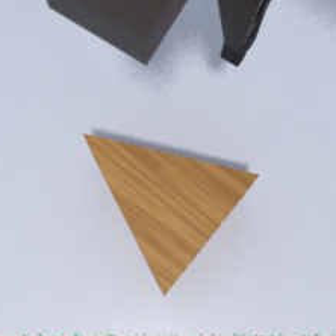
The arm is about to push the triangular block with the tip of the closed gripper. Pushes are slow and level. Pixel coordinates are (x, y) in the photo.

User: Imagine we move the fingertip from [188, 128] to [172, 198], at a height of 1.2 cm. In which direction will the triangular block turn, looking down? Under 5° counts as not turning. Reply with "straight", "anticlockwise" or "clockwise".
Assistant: straight
